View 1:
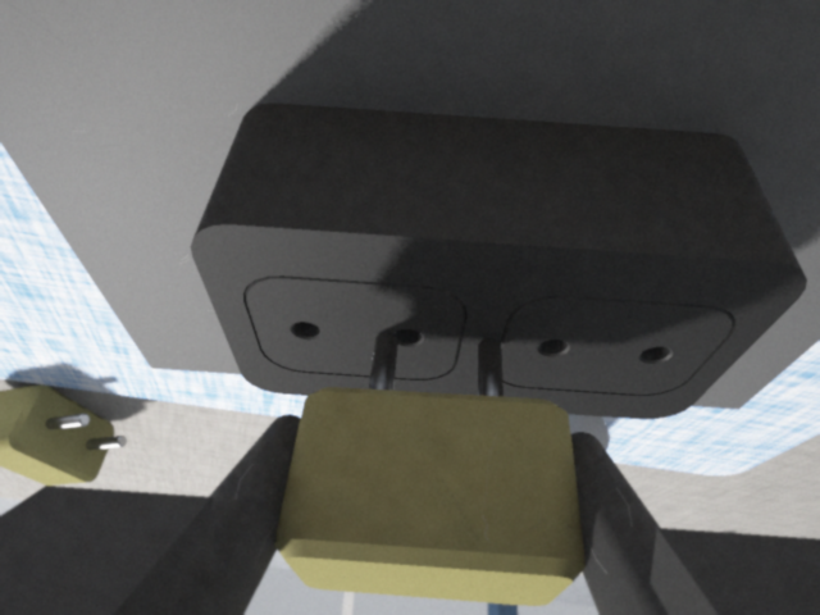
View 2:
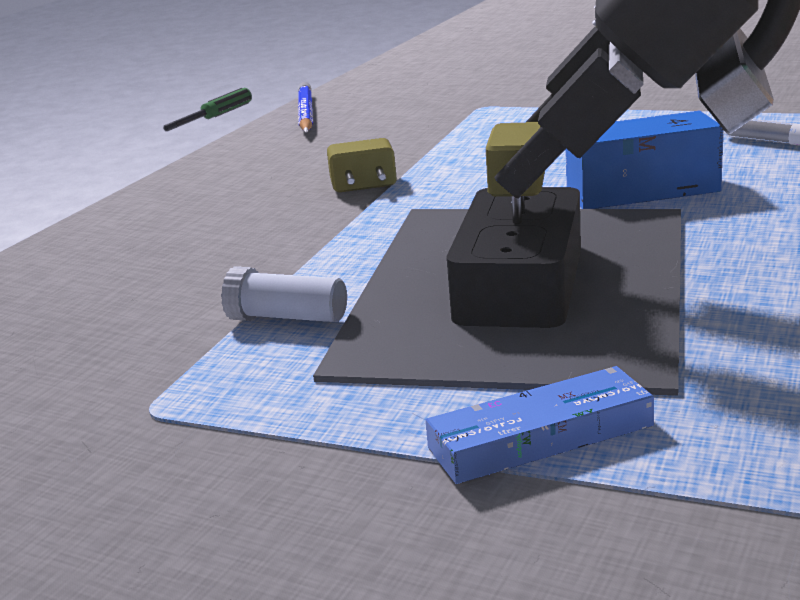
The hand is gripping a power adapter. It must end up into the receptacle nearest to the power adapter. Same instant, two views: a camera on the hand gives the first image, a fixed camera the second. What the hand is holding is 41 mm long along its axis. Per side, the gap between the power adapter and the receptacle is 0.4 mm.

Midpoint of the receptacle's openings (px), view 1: [357, 334]
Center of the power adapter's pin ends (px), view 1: [438, 340]
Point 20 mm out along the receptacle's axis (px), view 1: [342, 435]
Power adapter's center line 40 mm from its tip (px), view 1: [426, 577]
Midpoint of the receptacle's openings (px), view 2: [522, 205]
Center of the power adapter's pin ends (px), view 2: [518, 215]
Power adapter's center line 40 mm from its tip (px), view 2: [515, 135]
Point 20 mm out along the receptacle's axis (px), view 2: [520, 166]
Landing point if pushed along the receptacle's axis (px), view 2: [518, 216]
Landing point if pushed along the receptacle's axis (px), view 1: [438, 339]
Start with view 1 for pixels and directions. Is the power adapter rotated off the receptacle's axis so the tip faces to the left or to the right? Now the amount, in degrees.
Right, 1°
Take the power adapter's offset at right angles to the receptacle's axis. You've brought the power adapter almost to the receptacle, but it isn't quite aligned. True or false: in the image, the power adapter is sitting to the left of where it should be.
False
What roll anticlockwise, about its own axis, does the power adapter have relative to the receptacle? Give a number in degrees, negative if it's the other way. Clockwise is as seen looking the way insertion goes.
3
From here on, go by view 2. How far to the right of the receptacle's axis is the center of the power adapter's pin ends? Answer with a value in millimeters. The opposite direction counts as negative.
-2.0
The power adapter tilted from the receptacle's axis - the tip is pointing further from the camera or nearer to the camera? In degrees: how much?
Nearer, 1°
